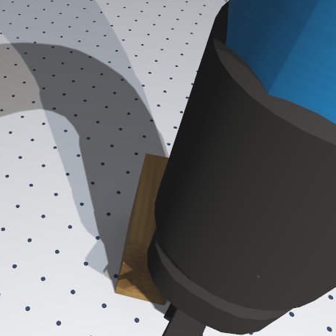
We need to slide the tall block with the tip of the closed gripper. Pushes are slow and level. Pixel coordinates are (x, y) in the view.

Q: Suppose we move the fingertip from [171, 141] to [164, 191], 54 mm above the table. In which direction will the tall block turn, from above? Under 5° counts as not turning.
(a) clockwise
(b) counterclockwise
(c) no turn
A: c
